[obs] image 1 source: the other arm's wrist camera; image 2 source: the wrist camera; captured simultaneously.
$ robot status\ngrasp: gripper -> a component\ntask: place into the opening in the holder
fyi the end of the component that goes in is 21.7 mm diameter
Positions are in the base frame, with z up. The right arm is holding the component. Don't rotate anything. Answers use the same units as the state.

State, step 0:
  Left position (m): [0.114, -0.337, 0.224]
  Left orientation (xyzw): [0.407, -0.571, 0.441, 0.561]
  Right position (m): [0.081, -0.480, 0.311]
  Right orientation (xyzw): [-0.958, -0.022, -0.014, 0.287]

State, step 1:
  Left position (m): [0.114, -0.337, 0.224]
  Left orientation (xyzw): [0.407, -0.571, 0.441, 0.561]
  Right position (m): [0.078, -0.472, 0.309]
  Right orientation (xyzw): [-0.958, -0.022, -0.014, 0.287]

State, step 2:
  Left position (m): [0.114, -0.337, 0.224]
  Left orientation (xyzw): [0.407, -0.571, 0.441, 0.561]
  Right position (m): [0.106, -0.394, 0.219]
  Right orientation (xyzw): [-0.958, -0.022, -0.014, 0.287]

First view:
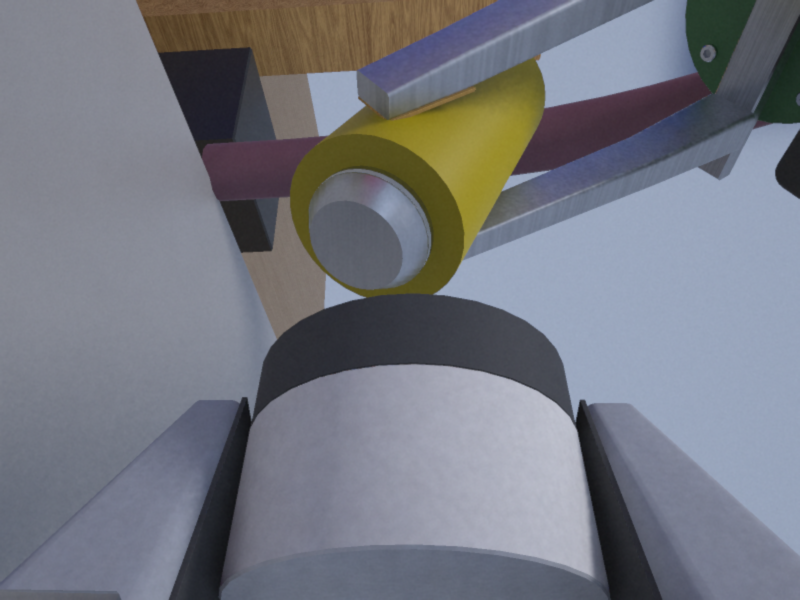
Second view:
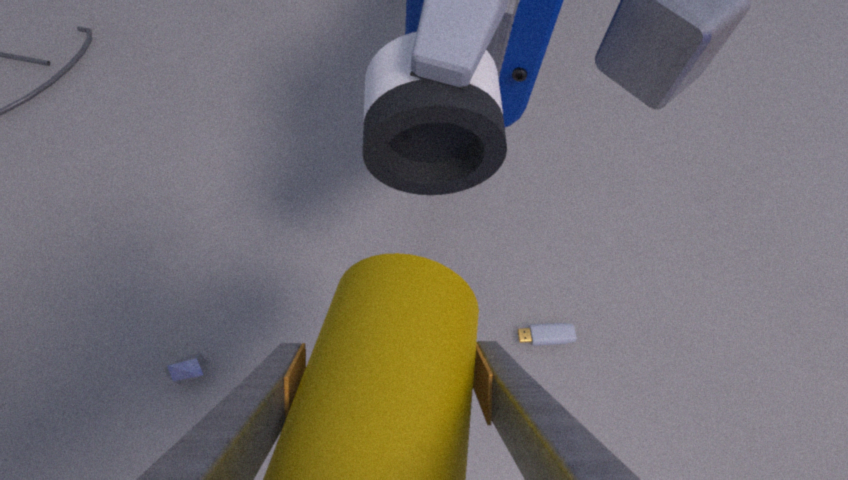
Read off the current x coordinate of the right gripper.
0.106
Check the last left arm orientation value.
[0.407, -0.571, 0.441, 0.561]
